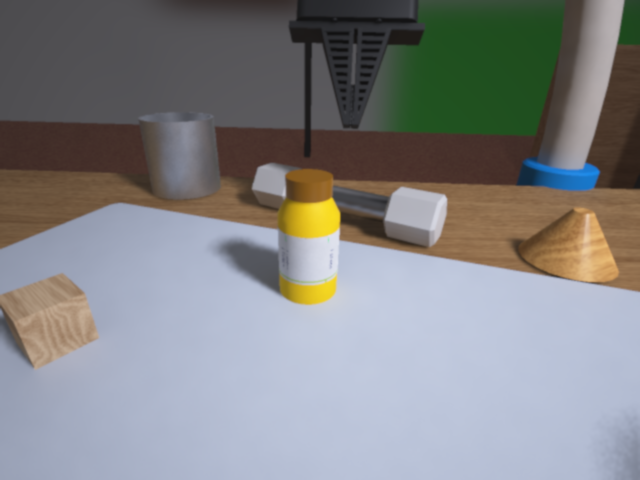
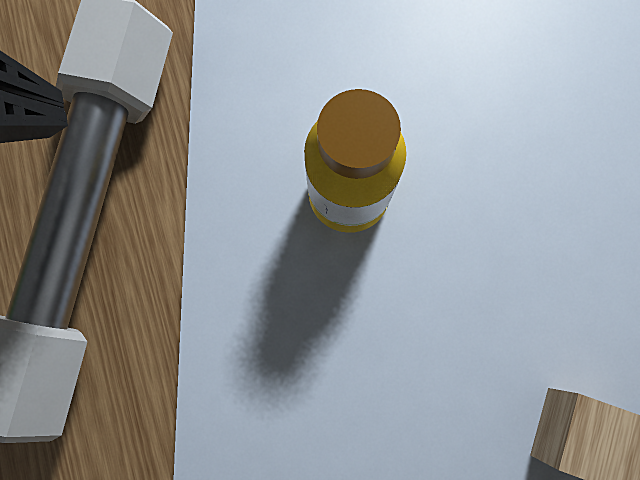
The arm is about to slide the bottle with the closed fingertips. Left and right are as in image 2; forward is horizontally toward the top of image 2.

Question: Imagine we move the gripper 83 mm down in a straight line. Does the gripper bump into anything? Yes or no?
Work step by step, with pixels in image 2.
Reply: Path of the gripper's tip: [55, 114] to [143, 190]
Height above the table: 92 mm to 9 mm
After 74 mm, a finger hits the dumbbell at [96, 163].
Answer: Yes
